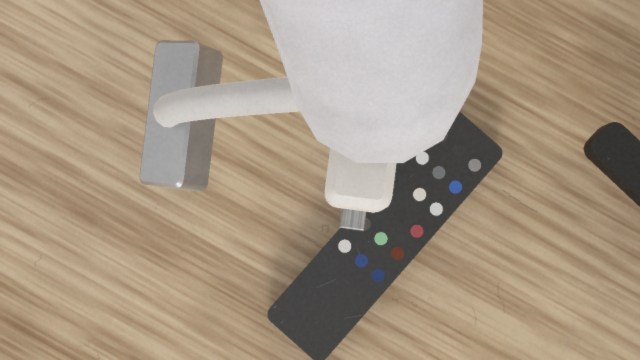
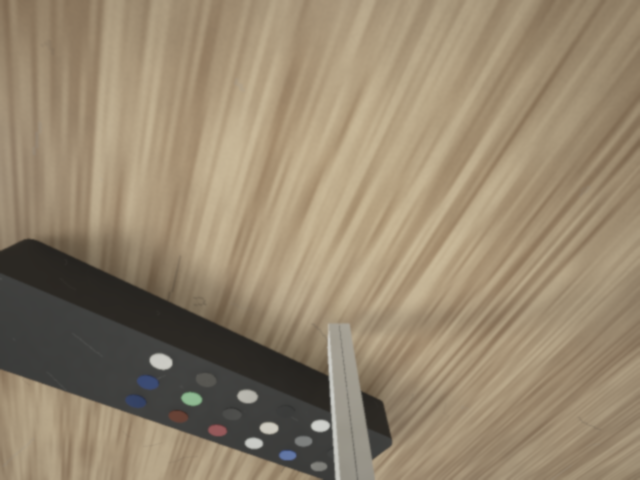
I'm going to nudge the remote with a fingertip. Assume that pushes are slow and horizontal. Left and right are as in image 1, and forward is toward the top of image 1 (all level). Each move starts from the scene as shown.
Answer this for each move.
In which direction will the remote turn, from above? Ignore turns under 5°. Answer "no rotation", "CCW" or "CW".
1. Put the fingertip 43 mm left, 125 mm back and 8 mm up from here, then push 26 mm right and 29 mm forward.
no rotation
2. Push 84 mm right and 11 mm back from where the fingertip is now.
CW
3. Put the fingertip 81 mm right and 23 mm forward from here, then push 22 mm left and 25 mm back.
no rotation
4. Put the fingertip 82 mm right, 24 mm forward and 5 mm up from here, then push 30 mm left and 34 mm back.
no rotation
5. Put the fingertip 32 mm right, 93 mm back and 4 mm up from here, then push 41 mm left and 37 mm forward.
CW
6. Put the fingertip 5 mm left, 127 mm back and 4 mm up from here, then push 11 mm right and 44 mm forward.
CW
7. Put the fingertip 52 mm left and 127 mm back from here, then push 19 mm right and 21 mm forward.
no rotation
